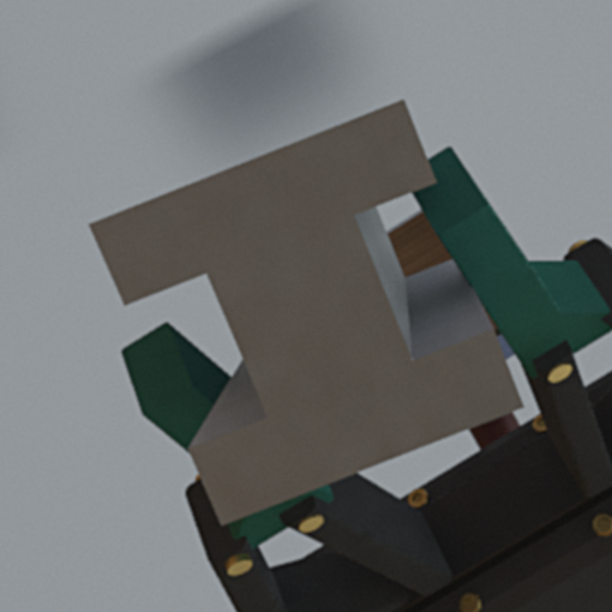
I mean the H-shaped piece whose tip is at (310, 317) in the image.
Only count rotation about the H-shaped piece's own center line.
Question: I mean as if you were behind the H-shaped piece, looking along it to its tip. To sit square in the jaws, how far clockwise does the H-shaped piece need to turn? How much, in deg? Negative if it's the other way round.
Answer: 10.2
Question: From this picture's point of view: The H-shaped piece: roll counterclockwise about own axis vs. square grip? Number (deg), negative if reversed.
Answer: -10.2
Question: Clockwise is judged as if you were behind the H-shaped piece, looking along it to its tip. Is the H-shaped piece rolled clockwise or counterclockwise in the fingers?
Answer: Counterclockwise
